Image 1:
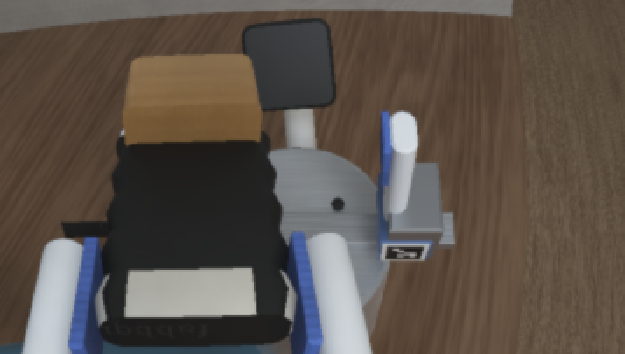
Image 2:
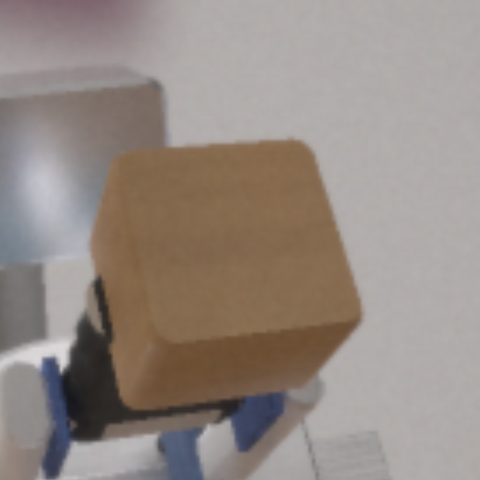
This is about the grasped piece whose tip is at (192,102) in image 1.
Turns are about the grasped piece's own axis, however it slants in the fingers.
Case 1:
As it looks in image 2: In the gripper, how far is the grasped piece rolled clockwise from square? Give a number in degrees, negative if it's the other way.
0
